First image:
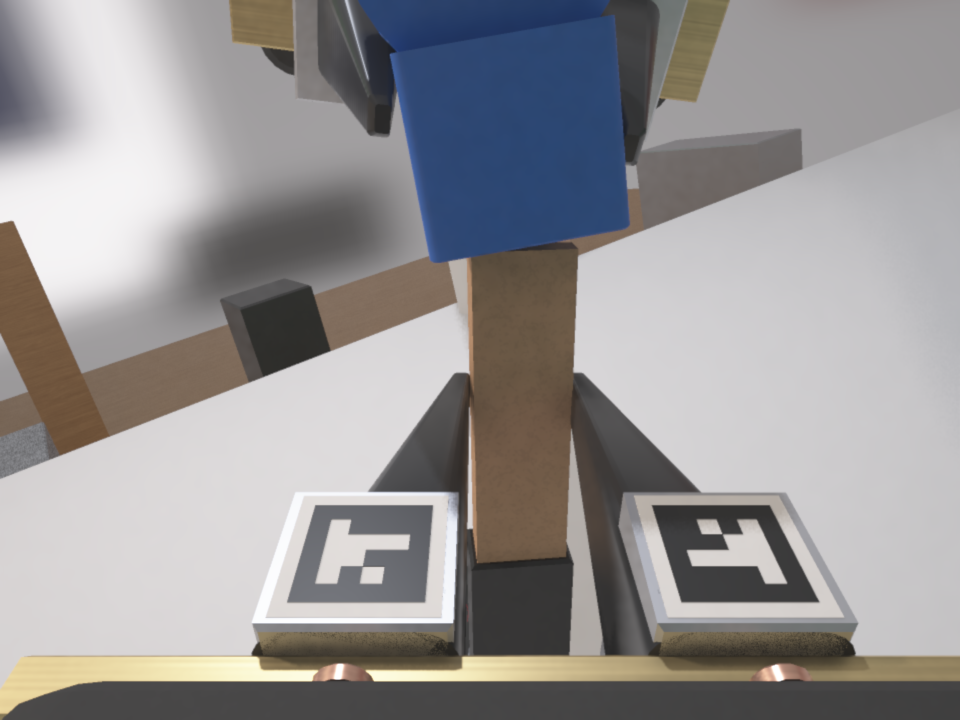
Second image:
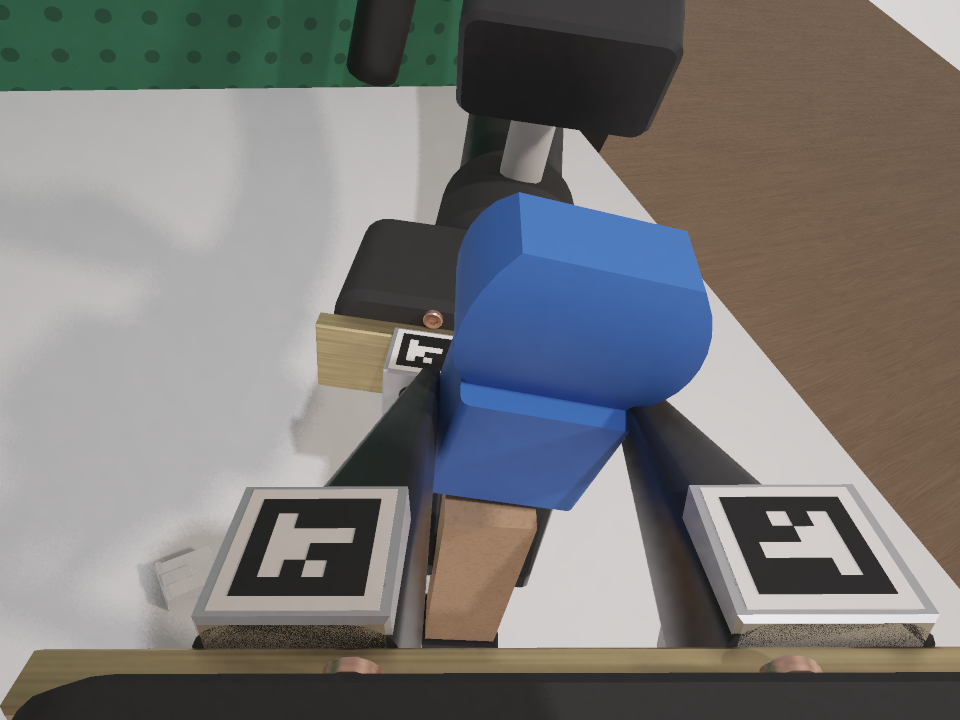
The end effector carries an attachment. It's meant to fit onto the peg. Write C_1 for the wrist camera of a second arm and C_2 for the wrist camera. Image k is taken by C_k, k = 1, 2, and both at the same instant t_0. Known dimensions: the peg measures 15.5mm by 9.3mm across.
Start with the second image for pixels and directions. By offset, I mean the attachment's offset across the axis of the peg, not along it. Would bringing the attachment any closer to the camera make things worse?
No
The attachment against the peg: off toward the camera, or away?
away
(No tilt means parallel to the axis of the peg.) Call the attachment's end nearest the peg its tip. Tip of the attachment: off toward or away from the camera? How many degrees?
Toward, 2°
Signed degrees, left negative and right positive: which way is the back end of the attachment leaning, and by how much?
+8°
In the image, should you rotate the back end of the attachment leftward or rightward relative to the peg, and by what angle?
Leftward, 8°
